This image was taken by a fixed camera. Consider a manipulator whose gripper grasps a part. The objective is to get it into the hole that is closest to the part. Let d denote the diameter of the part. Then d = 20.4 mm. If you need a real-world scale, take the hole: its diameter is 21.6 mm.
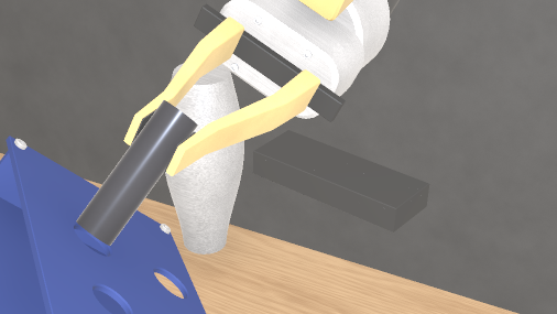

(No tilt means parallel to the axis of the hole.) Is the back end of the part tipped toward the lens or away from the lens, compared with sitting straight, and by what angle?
Away from the lens, 15°
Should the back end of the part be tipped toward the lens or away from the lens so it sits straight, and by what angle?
Toward the lens, 15°
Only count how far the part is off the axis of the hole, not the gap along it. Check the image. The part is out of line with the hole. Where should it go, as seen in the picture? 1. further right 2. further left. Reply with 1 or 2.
1
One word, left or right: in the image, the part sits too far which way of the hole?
left
